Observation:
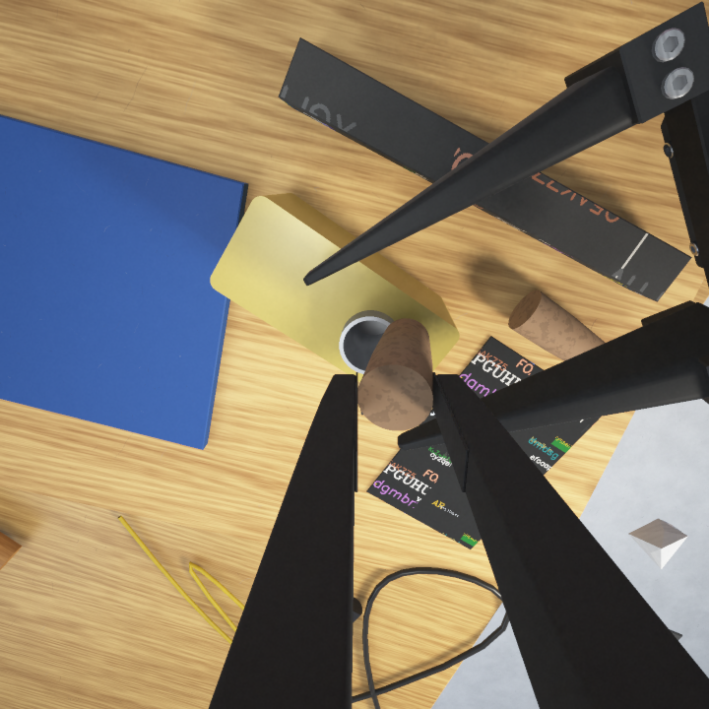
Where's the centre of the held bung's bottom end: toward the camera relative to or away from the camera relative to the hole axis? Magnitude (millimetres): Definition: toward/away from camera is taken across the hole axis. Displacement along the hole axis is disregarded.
toward, 3 mm
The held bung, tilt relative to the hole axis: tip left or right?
right
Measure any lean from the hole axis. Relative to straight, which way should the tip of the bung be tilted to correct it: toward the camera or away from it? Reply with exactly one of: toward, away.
away
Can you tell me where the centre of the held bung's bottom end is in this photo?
(406, 339)
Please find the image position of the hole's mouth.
(370, 346)
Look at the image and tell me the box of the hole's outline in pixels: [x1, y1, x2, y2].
[343, 320, 397, 371]
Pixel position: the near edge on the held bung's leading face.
(406, 318)
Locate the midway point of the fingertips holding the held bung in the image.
(395, 388)
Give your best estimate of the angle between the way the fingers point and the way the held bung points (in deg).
11 deg
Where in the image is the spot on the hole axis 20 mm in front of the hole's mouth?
(368, 366)
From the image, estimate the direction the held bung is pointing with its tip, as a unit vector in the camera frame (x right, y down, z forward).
[0.17, -0.41, 0.89]
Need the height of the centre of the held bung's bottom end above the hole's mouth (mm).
2 mm
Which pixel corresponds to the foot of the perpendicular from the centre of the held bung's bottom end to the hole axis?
(370, 347)
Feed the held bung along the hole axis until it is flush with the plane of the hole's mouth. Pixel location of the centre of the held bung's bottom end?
(406, 338)
